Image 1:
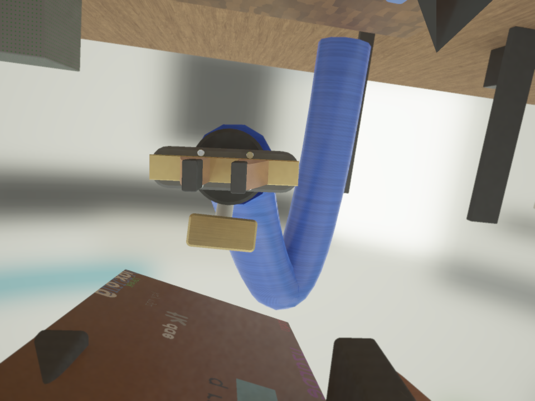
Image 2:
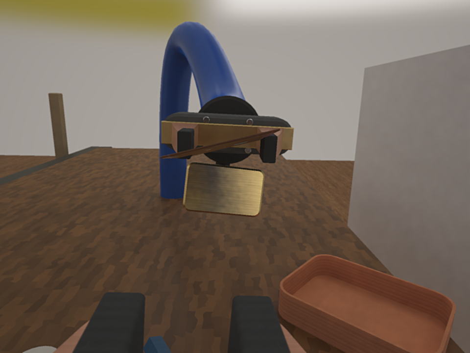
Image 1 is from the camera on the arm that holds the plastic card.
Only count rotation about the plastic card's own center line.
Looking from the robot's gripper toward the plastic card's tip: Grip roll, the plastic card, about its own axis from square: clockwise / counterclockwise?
clockwise
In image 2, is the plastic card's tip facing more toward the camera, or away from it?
toward
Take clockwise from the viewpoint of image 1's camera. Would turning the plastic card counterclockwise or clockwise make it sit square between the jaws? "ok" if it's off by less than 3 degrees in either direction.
counterclockwise
